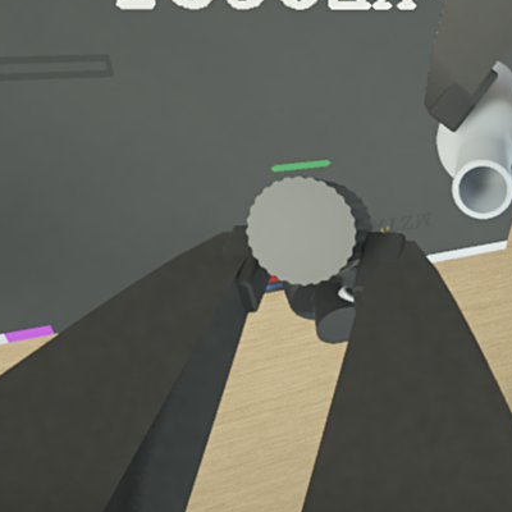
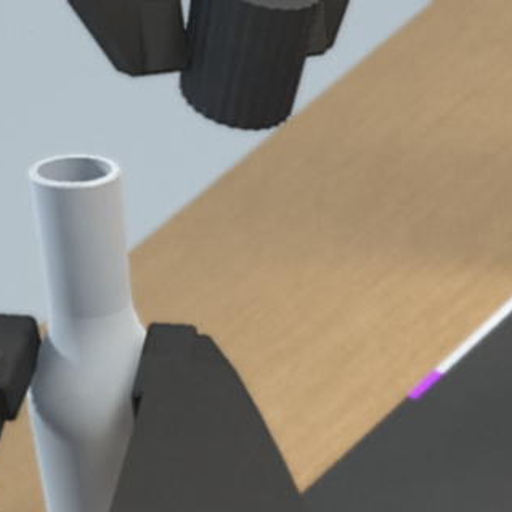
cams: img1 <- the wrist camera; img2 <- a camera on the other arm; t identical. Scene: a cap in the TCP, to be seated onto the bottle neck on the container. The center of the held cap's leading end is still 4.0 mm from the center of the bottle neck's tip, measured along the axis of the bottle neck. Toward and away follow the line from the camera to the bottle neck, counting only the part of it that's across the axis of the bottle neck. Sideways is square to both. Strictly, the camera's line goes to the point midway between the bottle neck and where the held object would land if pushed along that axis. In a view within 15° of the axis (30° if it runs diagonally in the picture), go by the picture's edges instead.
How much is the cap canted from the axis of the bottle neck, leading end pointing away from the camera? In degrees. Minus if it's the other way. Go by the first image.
20

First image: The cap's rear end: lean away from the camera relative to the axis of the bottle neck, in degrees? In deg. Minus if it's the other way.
-20

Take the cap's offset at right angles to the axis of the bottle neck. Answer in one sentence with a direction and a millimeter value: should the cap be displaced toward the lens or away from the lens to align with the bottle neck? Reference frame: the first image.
It should be displaced 15.5 mm toward the lens.

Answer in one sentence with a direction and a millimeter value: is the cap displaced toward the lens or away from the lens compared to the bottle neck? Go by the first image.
It is displaced 15.5 mm away from the lens.

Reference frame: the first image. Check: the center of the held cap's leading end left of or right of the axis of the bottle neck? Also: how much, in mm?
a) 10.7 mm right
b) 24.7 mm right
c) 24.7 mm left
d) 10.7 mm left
c

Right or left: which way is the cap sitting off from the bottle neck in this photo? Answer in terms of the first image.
left
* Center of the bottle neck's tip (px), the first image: [482, 190]
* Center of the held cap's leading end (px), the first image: [326, 228]
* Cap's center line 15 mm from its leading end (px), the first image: [305, 231]
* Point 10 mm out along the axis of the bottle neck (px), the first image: [482, 209]
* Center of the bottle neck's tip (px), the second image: [74, 169]
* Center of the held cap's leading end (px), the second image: [236, 94]
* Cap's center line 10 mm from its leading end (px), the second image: [250, 27]
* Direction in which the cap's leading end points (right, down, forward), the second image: [-0.23, 0.56, 0.80]
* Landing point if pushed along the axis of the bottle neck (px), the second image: [236, 123]
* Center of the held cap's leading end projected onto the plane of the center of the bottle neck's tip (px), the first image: [331, 220]
